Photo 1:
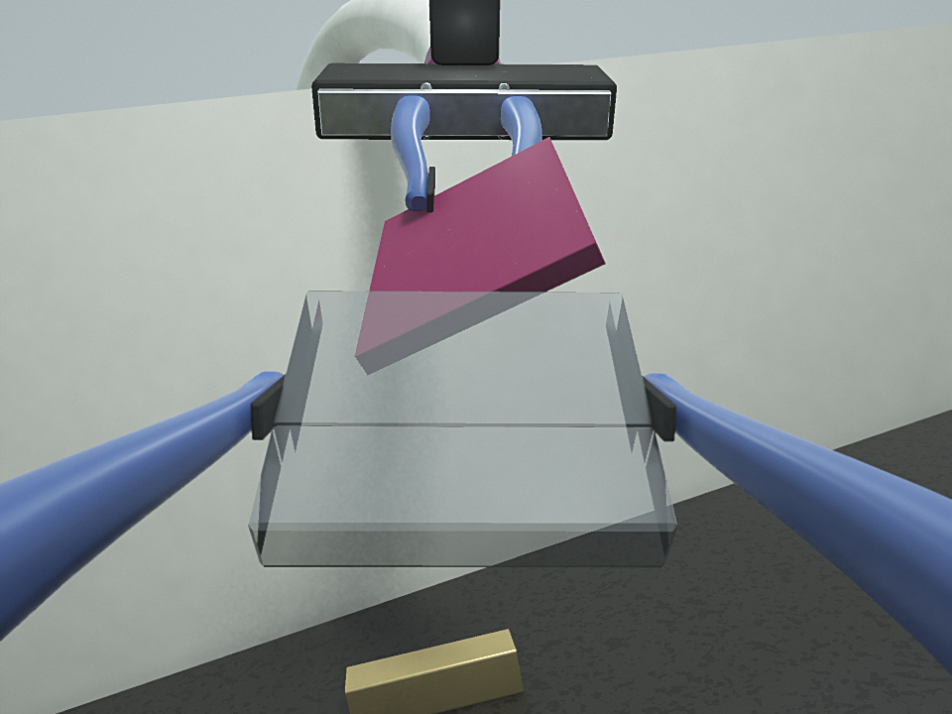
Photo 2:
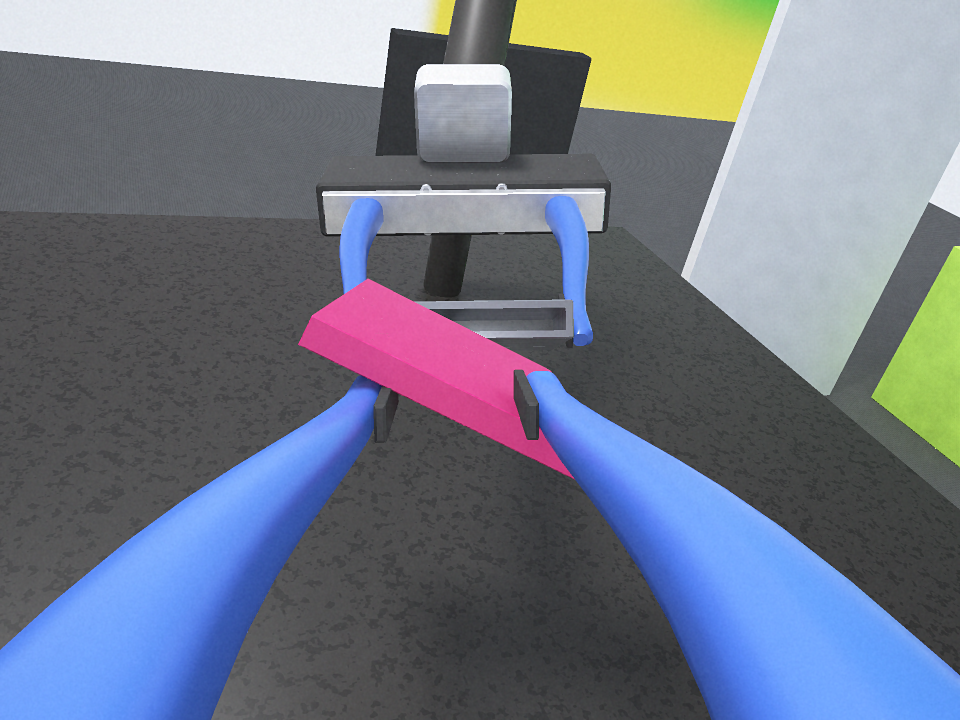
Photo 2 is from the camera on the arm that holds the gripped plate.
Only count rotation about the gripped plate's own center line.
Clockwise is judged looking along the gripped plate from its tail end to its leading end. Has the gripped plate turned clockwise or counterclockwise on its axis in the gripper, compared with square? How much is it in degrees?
Clockwise, 28°
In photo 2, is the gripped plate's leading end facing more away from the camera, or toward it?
Away
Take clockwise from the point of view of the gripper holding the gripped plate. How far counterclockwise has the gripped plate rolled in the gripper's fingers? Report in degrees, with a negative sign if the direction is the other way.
-28
